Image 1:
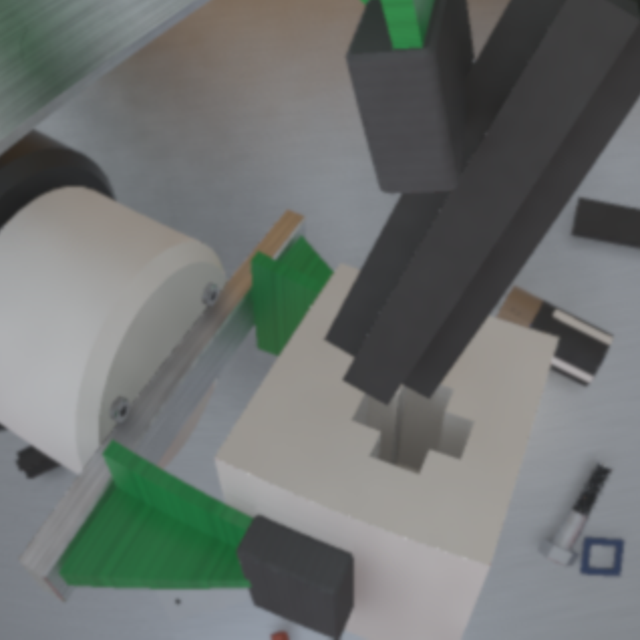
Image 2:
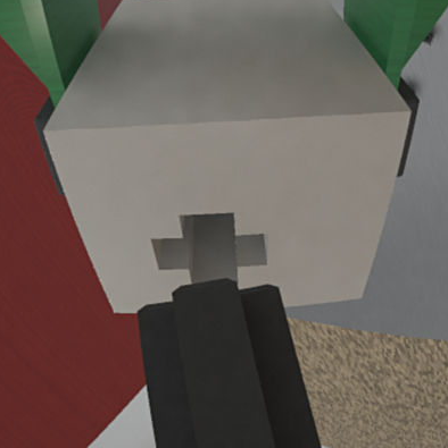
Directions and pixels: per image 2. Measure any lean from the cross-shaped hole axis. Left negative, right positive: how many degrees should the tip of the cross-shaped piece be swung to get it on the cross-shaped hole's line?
9.2°

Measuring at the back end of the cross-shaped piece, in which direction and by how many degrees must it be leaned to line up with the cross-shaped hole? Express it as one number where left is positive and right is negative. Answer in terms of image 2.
+9.2°

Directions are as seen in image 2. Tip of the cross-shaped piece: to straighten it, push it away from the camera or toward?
Away

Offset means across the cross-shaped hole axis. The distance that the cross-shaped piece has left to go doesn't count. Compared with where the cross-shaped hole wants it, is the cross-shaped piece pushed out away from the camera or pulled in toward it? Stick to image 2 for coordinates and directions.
Pulled in

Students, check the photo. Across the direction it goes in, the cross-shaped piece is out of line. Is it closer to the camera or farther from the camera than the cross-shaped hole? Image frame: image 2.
Closer

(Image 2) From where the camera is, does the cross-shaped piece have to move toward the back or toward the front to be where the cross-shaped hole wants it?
back
